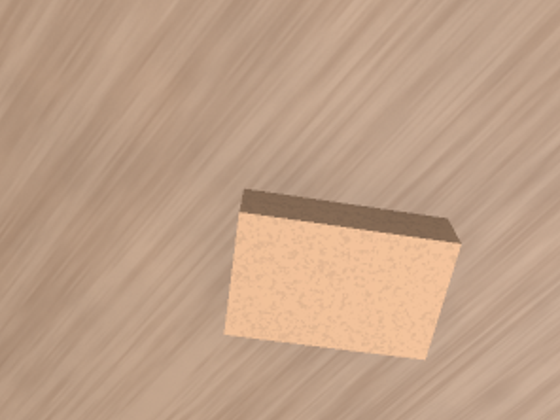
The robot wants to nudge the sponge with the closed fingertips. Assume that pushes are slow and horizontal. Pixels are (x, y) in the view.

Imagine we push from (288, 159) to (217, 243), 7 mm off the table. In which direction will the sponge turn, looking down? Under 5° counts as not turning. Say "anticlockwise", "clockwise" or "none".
anticlockwise
